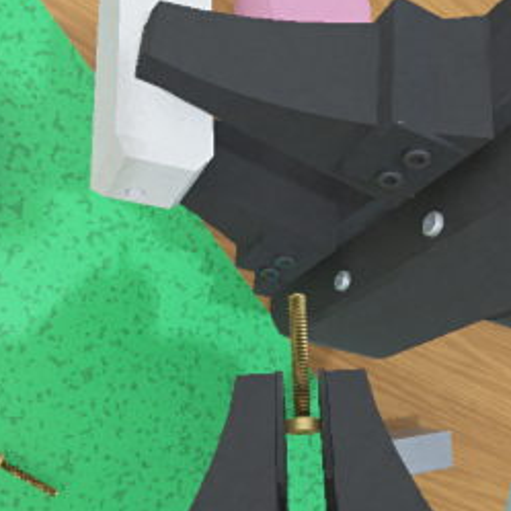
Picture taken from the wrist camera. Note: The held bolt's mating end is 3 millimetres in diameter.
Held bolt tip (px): x=296, y=296
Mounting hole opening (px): x=135, y=192
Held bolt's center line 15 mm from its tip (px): x=300, y=383
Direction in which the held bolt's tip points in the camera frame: [-0.04, -0.96, 0.28]
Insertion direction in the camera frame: [-0.04, -0.96, 0.28]
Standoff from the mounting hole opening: 25.9 mm
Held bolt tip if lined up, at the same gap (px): x=131, y=320
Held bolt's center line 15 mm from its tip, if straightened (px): x=300, y=383
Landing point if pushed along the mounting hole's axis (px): x=290, y=161
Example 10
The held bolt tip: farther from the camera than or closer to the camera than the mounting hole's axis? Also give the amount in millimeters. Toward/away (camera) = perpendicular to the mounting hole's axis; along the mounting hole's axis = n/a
12.4 mm closer
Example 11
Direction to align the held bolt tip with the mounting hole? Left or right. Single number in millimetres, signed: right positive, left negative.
-28.9
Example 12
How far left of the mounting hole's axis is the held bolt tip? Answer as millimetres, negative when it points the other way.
-28.9
